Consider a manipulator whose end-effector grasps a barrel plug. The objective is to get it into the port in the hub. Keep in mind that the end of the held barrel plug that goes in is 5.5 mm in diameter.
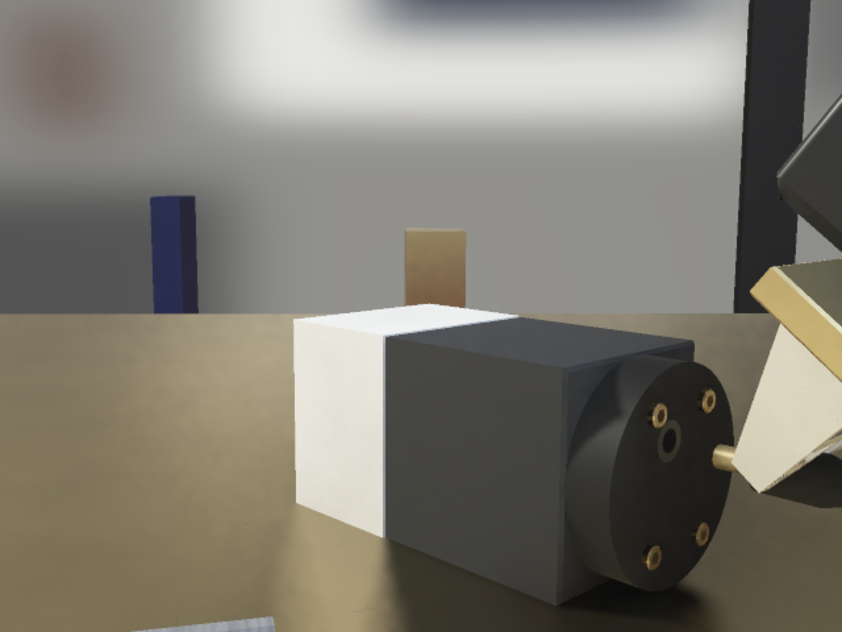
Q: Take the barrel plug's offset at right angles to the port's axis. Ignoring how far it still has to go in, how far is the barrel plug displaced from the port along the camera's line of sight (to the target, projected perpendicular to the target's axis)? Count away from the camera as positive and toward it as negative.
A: -1.5 mm
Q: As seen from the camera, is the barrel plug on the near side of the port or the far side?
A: near
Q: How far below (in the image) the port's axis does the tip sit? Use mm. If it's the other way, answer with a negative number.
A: +0.9
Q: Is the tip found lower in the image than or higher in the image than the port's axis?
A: lower
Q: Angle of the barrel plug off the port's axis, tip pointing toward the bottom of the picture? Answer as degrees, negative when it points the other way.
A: 0
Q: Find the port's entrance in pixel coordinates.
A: (669, 441)
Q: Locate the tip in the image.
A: (715, 455)
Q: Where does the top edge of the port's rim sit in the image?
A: (671, 428)
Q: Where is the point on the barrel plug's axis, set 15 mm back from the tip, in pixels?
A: (778, 469)
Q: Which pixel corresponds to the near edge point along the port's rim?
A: (662, 439)
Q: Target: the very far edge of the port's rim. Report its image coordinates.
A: (675, 442)
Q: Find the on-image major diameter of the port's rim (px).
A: 25 px
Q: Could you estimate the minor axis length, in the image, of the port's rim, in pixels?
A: 13 px
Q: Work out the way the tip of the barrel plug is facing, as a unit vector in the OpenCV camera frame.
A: [-0.68, -0.10, 0.72]
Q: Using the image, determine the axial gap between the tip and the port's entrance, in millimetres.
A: 13.0 mm
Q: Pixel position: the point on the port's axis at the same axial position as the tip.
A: (719, 452)
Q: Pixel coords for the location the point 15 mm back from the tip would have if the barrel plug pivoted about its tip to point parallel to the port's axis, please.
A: (779, 469)
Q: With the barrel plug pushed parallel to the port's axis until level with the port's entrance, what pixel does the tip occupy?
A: (665, 444)
